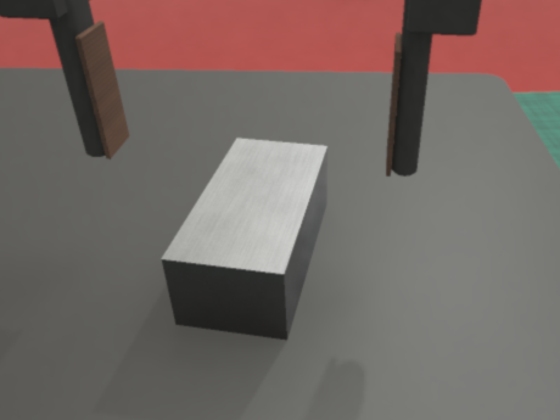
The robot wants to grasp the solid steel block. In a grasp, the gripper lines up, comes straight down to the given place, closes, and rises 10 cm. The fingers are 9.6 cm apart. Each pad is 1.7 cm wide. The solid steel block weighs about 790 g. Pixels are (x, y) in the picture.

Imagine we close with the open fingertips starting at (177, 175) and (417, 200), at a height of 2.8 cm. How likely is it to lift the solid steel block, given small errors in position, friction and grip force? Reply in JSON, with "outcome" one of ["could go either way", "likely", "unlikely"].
{"outcome": "could go either way"}
